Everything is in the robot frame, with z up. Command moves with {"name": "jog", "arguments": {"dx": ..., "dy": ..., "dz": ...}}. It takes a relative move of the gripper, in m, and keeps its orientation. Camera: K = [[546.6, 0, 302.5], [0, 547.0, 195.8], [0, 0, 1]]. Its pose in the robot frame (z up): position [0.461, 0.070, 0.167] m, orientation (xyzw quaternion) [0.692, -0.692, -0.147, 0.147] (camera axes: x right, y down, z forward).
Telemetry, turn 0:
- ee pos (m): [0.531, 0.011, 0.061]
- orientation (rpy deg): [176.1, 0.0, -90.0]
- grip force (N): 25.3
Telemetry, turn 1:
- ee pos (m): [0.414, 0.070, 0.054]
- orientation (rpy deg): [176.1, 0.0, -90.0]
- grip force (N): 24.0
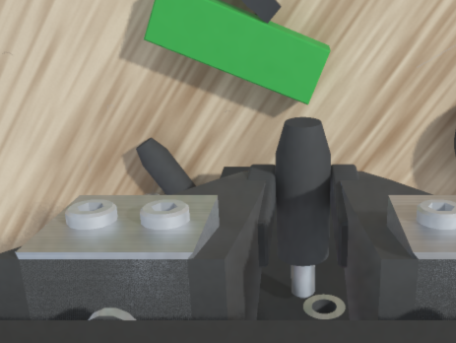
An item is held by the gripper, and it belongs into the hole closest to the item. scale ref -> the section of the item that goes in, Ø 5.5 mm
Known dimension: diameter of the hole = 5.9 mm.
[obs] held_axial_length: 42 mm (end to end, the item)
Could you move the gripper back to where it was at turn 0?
{"name": "jog", "arguments": {"dx": 0.117, "dy": -0.059, "dz": 0.007}}

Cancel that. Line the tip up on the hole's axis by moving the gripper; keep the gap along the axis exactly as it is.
{"name": "jog", "arguments": {"dx": 0.000, "dy": -0.005, "dz": 0.002}}
